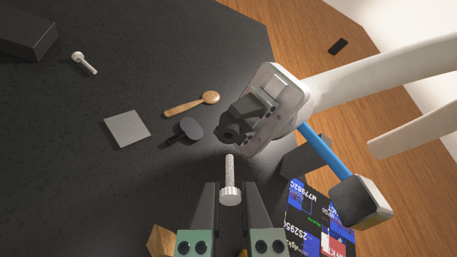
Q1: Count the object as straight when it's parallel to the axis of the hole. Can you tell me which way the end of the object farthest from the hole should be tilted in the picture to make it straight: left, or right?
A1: Left
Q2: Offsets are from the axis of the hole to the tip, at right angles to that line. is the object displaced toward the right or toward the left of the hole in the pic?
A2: toward the right
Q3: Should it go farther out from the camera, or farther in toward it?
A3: Farther in toward the camera, 2.5 mm.
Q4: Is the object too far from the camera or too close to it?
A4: Too far from the camera, by 2.5 mm.
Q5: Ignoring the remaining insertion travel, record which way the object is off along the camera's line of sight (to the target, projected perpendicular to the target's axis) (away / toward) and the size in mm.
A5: Away, 2.5 mm
